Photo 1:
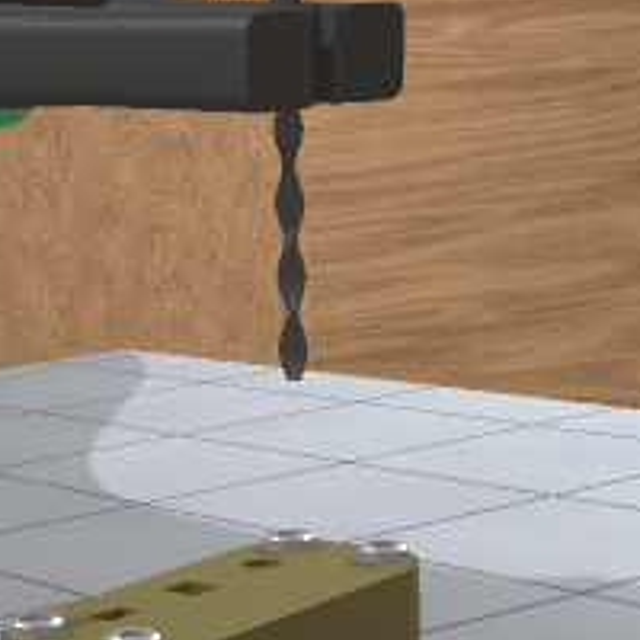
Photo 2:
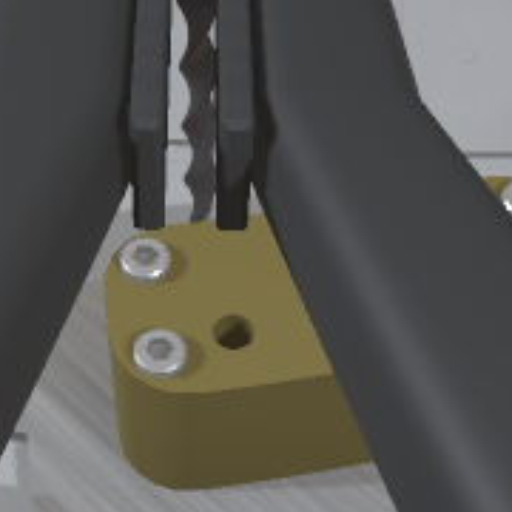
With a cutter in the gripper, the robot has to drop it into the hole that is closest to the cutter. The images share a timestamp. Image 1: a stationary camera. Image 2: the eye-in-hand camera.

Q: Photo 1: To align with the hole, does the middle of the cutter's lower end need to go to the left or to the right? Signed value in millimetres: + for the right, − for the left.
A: -4.5
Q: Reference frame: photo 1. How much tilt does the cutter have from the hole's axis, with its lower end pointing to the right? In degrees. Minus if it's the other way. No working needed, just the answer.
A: -1
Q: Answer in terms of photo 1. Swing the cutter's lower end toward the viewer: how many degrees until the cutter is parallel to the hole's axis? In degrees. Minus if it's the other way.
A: -1
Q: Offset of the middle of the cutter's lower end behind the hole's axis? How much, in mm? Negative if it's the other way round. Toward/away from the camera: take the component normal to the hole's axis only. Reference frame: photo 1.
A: 1.3
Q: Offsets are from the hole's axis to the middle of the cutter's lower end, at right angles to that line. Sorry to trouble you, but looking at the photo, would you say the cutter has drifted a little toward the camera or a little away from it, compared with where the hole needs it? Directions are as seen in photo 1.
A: away
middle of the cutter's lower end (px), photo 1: (293, 379)
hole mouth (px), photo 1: (261, 563)
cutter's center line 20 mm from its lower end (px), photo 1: (290, 211)
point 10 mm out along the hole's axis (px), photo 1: (258, 482)
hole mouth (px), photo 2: (233, 331)
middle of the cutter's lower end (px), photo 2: (200, 212)
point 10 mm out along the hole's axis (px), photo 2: (236, 289)
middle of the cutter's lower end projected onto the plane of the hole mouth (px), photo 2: (198, 314)
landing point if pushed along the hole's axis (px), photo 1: (300, 560)
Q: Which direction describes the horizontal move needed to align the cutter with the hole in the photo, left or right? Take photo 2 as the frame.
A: Right
